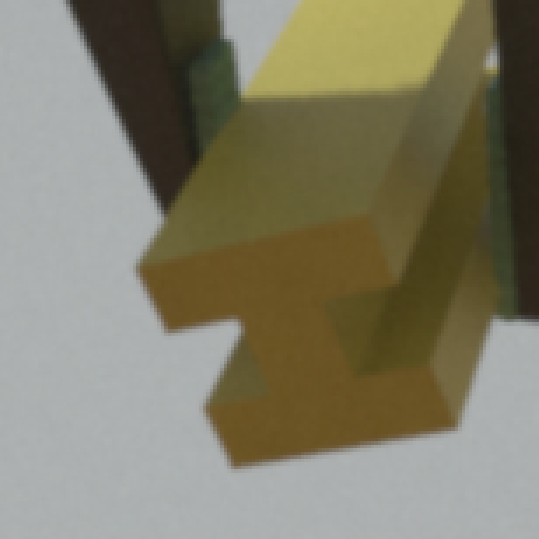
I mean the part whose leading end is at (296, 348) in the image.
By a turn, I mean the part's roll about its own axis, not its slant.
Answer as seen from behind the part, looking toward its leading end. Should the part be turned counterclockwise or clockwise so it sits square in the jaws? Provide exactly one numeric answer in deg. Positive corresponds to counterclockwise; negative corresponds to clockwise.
17
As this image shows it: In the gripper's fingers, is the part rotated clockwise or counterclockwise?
counterclockwise
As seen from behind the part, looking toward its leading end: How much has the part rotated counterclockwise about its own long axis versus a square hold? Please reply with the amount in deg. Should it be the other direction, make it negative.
-17
